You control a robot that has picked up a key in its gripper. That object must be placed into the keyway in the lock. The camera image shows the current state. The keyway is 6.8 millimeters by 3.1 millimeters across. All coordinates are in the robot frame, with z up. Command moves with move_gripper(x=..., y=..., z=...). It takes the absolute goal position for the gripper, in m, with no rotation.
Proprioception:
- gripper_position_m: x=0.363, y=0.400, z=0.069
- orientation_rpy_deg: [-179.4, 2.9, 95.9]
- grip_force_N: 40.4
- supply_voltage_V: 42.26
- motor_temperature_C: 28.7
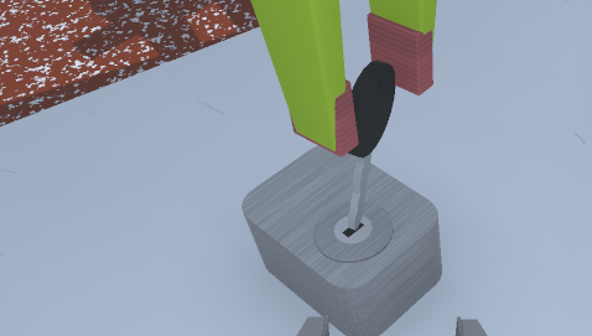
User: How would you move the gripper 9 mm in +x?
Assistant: move_gripper(x=0.372, y=0.400, z=0.069)
